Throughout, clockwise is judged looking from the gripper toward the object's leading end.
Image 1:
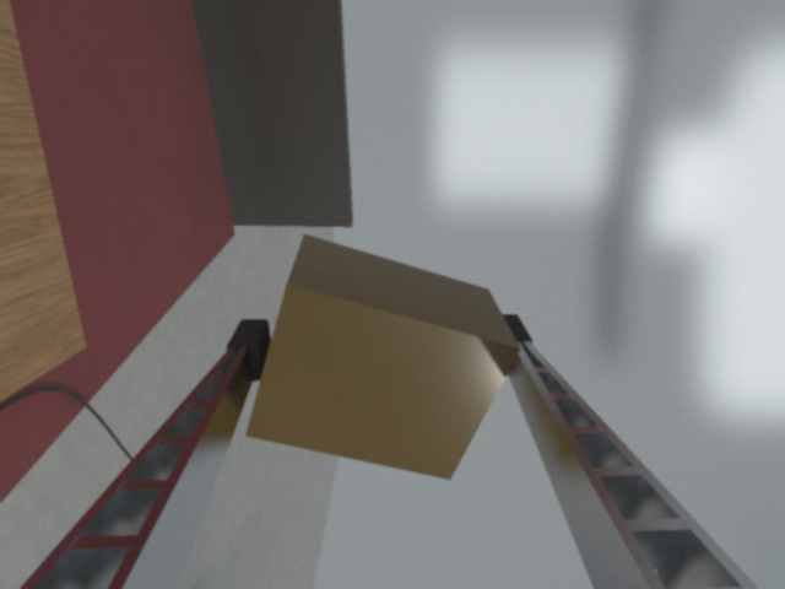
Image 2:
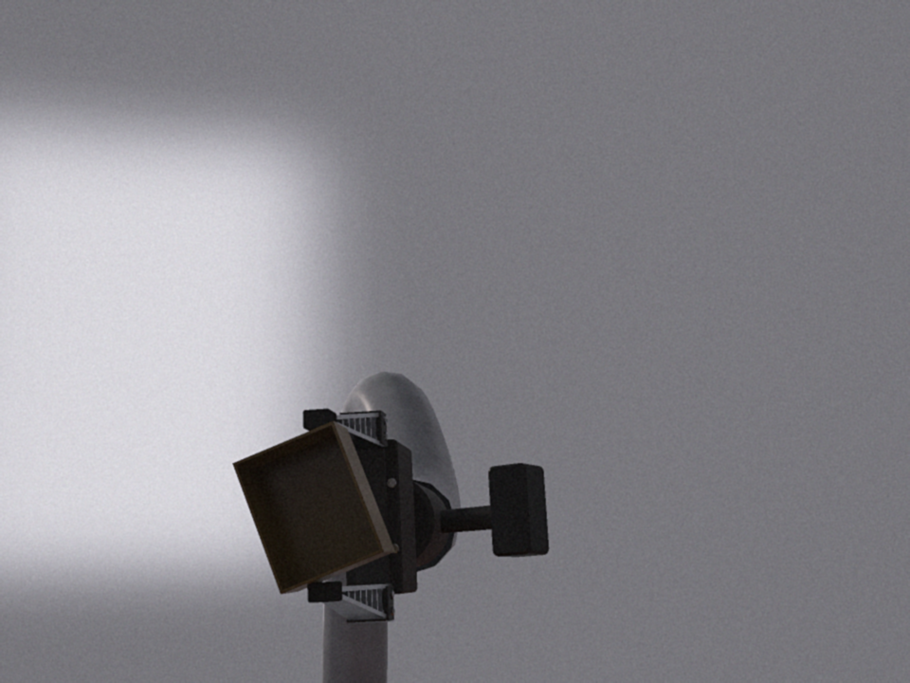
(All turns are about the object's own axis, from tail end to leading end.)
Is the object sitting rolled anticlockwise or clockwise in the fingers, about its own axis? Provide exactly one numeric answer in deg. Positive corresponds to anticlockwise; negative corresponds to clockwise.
-19

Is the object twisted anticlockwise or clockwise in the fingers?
Clockwise
